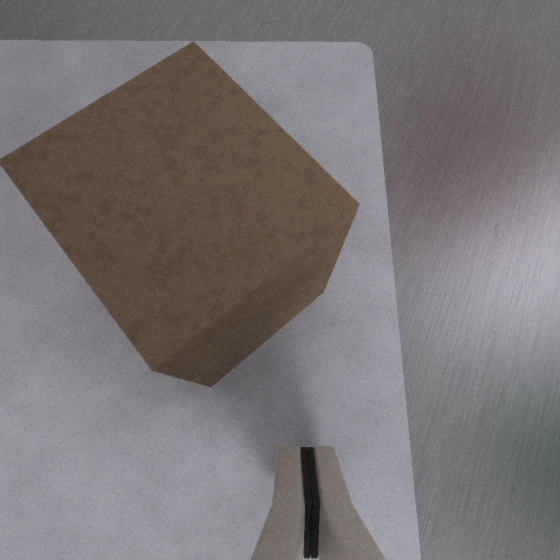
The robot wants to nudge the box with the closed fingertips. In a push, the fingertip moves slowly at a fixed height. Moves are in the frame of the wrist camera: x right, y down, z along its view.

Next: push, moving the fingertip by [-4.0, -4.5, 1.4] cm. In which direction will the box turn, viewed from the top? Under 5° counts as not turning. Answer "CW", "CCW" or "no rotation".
CW
